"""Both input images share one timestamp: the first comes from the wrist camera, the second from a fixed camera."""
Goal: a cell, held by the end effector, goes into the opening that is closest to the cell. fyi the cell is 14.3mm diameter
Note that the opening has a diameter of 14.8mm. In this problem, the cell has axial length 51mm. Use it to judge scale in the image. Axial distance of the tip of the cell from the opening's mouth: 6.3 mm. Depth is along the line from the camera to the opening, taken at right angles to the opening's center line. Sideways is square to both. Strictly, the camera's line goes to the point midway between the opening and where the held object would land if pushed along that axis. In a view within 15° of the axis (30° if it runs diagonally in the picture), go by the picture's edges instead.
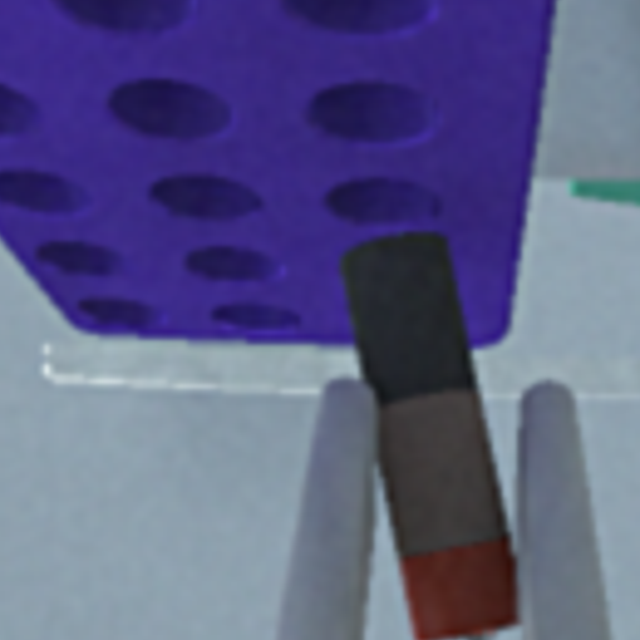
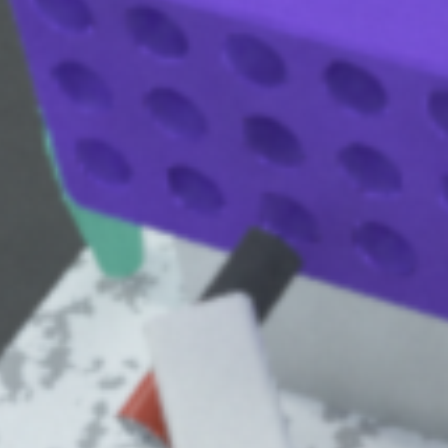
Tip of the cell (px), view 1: (392, 247)
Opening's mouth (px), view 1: (382, 204)
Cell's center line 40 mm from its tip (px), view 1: (455, 555)
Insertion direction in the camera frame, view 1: [0.02, -0.87, 0.50]
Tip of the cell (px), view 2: (276, 245)
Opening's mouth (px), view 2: (288, 220)
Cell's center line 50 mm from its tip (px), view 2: (143, 436)
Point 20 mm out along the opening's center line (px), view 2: (241, 285)
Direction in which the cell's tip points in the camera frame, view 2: [0.51, -0.73, 0.45]
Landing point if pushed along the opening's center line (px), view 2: (291, 225)
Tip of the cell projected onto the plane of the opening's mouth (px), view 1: (394, 203)

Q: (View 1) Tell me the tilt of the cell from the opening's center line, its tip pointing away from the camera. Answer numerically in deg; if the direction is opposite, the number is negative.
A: -7

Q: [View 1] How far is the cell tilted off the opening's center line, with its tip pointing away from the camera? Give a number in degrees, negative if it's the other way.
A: -7

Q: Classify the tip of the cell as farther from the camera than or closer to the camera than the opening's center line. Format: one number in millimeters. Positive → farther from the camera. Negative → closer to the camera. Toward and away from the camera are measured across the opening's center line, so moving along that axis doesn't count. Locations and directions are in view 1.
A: -0.5

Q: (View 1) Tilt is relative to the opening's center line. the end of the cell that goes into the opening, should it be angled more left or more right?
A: right

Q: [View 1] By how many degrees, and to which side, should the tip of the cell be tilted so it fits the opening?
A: 13° to the right

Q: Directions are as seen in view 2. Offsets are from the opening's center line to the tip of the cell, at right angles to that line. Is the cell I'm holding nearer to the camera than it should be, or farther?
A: It's farther than it should be.

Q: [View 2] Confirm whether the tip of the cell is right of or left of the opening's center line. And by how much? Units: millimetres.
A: Right, 1.2 mm

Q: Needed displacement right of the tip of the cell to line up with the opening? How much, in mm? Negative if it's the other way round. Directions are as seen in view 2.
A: -1.2
